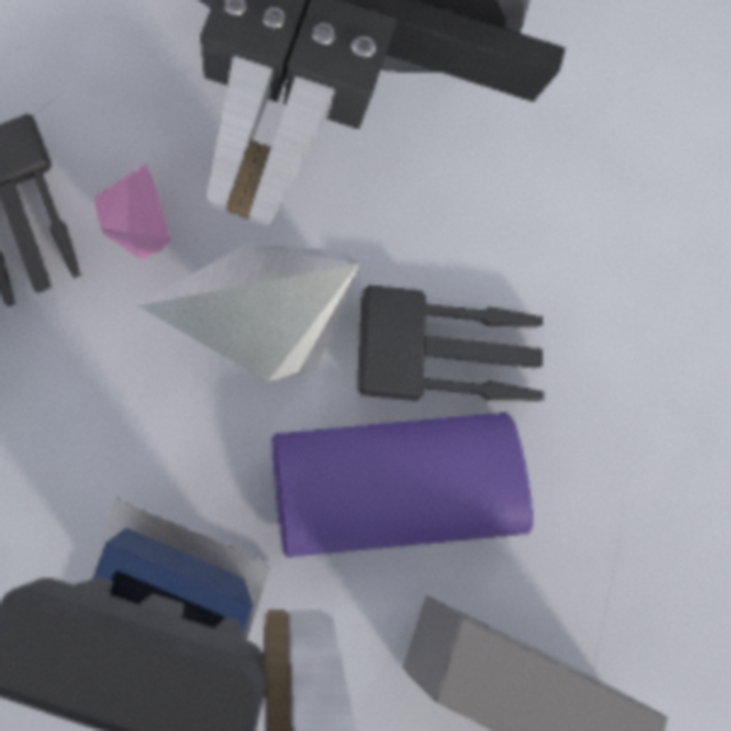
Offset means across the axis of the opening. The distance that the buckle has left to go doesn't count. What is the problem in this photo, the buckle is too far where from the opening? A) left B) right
B

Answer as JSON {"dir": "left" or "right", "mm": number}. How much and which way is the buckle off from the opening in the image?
{"dir": "right", "mm": 1.8}

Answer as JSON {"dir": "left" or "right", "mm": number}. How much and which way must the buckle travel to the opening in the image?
{"dir": "left", "mm": 1.8}

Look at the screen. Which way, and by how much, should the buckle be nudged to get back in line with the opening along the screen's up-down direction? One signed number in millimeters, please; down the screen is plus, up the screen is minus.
+5.4 mm

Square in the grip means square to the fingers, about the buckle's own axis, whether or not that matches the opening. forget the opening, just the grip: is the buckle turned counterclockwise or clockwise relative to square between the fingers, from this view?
clockwise

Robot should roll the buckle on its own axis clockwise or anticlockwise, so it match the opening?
clockwise

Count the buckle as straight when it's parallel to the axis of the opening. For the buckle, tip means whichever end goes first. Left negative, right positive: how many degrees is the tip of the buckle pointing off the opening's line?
3°
